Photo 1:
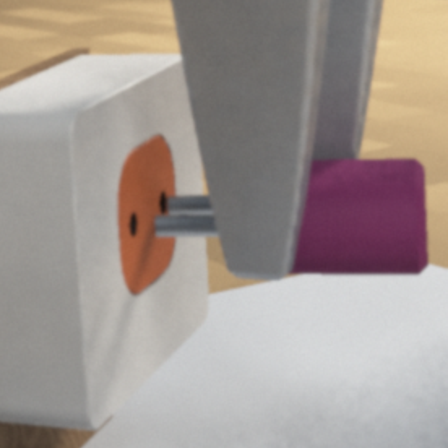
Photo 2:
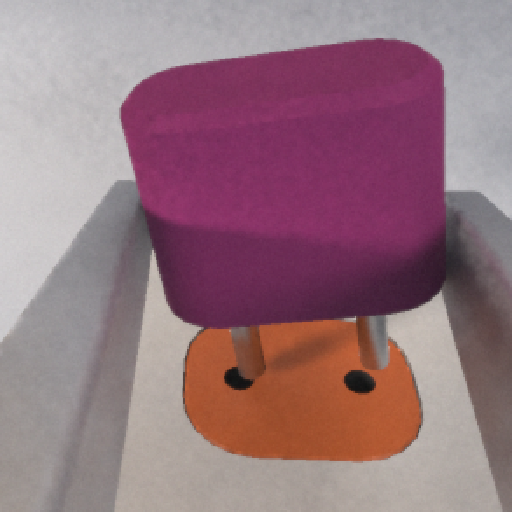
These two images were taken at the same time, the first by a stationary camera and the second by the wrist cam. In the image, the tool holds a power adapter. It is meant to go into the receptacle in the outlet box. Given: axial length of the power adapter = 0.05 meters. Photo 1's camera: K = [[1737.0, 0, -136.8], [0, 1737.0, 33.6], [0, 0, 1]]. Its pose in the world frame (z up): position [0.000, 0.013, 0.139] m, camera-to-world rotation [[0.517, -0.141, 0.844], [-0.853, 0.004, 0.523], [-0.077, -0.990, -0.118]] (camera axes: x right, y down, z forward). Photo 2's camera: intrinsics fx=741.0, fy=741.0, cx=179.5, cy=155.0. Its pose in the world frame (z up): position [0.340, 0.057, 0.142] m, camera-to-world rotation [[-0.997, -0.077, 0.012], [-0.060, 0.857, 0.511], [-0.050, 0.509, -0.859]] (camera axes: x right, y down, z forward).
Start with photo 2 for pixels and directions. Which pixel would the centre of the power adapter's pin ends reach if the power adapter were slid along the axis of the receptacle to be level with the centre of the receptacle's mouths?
(311, 380)

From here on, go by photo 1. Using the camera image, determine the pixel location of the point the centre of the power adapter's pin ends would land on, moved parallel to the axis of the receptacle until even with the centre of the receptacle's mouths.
(145, 215)

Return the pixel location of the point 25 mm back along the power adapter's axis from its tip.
(289, 215)

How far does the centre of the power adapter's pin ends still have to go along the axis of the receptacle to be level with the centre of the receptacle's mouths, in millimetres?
3 mm

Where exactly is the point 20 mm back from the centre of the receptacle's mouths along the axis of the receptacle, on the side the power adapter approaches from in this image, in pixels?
(246, 217)

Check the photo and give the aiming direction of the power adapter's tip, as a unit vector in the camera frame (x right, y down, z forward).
[-0.95, 0.04, 0.30]

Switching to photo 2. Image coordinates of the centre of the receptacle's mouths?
(299, 380)

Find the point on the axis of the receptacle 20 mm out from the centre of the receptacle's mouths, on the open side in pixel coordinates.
(309, 282)

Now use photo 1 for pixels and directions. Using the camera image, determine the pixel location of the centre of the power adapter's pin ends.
(160, 215)

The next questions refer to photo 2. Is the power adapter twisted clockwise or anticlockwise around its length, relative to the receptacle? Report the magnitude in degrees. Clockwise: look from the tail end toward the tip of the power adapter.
1 degree clockwise

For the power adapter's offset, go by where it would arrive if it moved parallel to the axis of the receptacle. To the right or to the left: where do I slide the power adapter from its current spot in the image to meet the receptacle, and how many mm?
To the left, 2 mm

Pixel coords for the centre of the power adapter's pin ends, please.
(312, 366)

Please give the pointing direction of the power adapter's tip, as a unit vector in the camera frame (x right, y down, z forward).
[0.18, 0.85, 0.49]

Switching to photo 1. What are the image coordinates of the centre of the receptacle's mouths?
(148, 213)

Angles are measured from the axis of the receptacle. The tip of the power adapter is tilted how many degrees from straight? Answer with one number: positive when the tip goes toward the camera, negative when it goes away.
+10°

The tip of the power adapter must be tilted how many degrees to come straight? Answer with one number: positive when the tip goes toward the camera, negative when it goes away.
-10°
